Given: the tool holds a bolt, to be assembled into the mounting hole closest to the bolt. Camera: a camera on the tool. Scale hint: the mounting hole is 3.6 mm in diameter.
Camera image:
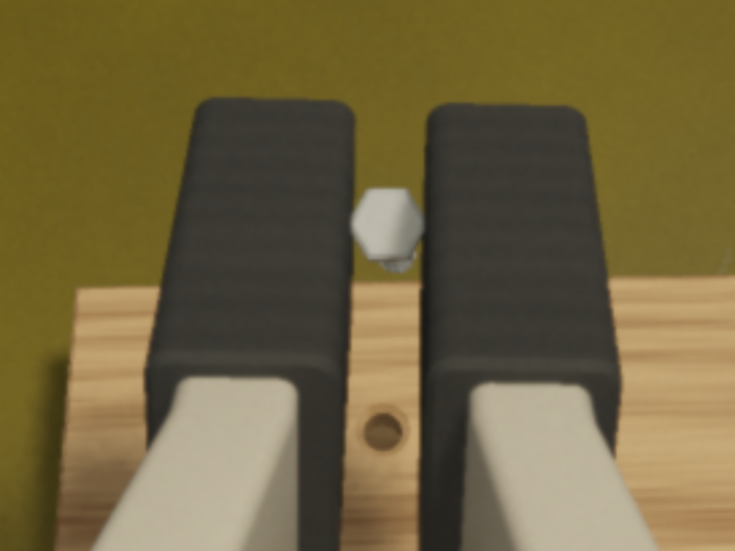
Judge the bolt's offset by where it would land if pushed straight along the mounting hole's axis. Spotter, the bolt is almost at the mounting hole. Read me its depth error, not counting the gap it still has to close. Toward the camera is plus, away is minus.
-2.3 mm
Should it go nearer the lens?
Yes
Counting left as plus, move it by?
0.7 mm
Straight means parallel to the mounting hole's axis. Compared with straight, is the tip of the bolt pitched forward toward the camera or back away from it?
The tip is pitched back away from the camera.
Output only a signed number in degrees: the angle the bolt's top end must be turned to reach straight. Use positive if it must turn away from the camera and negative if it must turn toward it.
18
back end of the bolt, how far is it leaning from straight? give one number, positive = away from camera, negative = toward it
-18°
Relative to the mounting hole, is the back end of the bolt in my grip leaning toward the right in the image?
No
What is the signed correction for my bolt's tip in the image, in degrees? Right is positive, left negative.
-2°
